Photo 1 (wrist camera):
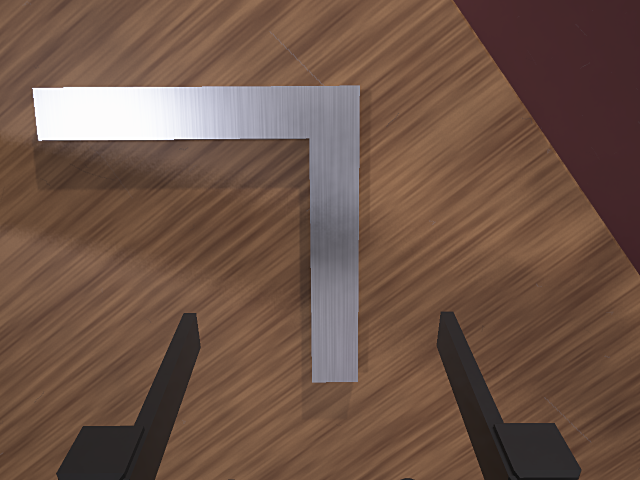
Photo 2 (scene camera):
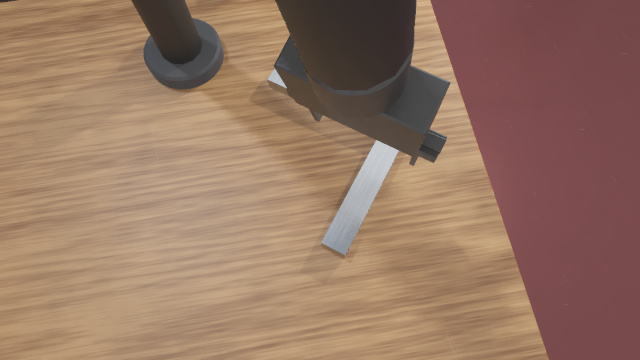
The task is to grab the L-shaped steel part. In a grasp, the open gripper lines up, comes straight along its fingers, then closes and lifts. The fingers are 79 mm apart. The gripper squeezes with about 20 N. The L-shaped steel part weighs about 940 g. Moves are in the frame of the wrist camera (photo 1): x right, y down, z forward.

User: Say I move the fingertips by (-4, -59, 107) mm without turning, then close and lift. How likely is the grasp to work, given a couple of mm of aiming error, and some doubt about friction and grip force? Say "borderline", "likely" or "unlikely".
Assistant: borderline
